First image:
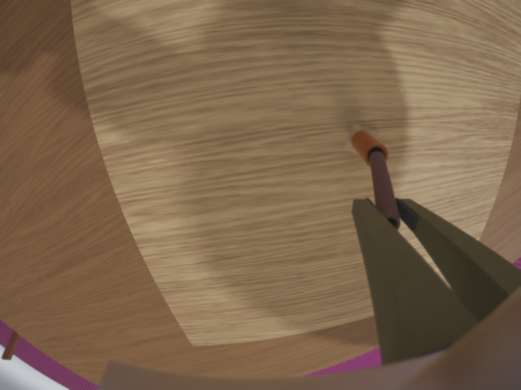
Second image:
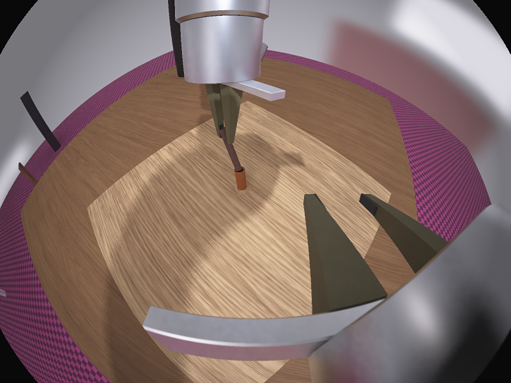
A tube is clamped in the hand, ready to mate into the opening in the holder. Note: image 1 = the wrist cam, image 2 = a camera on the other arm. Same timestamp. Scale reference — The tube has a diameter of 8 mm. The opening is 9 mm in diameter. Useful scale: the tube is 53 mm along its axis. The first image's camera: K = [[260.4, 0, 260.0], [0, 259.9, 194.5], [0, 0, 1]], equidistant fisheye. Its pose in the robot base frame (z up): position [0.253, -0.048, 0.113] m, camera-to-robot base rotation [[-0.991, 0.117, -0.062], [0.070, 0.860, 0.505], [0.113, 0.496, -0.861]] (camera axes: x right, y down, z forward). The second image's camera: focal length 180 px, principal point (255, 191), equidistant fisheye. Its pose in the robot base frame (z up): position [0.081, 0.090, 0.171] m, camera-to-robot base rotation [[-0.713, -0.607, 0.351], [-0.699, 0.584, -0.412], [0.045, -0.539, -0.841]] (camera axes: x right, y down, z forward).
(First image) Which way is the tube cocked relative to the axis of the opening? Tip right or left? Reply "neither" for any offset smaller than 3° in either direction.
right
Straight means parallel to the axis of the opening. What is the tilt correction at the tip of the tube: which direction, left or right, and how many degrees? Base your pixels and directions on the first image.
Left, 12°
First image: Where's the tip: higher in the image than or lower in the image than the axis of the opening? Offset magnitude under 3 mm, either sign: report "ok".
ok
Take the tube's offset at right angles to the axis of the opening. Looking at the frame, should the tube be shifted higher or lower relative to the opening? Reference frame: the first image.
Higher
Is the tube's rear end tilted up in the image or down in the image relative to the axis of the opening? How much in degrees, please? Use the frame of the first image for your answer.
6° down
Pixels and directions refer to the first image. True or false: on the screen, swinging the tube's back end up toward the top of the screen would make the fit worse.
False
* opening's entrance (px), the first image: (376, 156)
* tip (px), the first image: (376, 158)
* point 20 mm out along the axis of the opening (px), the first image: (390, 170)
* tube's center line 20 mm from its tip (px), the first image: (380, 177)
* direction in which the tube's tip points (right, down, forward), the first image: [0.30, -0.53, 0.80]
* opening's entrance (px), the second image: (239, 169)
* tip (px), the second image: (238, 169)
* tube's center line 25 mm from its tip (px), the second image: (231, 151)
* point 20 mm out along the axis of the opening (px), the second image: (237, 155)
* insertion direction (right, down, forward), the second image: [0.05, 0.69, 0.72]
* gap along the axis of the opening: 1.1 mm
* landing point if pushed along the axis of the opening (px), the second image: (238, 169)
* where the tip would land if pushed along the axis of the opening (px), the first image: (376, 157)
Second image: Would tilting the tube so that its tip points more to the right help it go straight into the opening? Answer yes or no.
no
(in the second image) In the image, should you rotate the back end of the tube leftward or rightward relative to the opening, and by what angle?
Rightward, 12°
